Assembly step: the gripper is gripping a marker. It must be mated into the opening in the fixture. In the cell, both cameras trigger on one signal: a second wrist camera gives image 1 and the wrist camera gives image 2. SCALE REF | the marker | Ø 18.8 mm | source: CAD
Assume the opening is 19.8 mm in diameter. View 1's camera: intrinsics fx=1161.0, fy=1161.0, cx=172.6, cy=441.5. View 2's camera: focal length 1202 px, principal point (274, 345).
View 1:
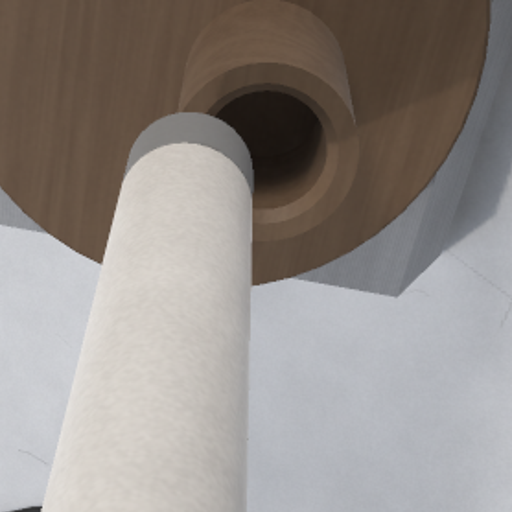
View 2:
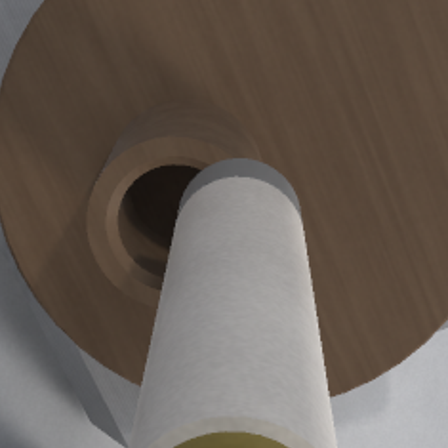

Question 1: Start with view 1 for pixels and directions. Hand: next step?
Shift the marker 11.3 mm right and 1.4 mm to the far side. Then push it straight in.
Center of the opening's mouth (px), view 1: (264, 155)
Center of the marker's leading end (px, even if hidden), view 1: (190, 171)
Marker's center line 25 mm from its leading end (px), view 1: (180, 245)
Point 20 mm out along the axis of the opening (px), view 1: (265, 208)
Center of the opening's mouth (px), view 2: (176, 225)
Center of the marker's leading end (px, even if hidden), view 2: (239, 217)
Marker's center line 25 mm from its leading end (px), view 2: (238, 265)
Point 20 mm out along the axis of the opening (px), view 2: (169, 262)
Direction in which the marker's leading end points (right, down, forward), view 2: [-0.02, -0.36, 0.93]
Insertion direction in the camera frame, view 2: [-0.02, -0.36, 0.93]
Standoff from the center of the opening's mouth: 11.3 mm
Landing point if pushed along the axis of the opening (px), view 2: (240, 198)
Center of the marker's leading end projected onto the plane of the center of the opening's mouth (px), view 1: (193, 143)
